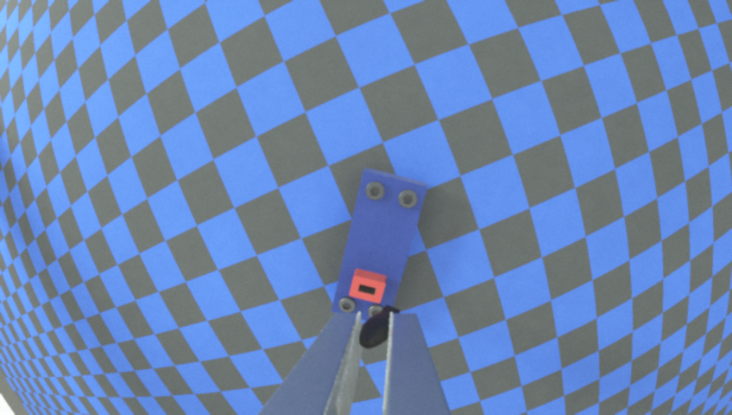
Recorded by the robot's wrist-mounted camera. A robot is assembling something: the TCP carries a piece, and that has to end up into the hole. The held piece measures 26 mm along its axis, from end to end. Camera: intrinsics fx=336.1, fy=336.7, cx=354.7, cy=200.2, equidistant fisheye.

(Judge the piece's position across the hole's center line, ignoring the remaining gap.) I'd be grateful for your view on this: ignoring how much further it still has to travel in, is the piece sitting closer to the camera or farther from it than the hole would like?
farther

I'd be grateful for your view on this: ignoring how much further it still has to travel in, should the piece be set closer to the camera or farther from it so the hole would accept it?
closer

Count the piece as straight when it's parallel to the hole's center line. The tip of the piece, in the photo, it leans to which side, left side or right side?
right

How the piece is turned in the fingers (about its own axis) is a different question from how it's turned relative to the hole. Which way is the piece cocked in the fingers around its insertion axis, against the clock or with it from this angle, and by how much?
With the clock, 17.7°

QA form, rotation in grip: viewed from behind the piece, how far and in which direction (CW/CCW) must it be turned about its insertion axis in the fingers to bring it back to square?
17.7° CCW

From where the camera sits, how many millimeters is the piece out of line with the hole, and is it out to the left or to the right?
10 mm, to the right

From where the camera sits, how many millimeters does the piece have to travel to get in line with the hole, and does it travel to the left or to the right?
10 mm, to the left

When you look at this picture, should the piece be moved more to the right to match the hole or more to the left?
left

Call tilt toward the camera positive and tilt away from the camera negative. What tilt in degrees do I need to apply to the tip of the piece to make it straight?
+6.4°

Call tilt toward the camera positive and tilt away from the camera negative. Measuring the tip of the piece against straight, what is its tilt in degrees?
-6.4°

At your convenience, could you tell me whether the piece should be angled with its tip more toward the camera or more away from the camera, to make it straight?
Toward
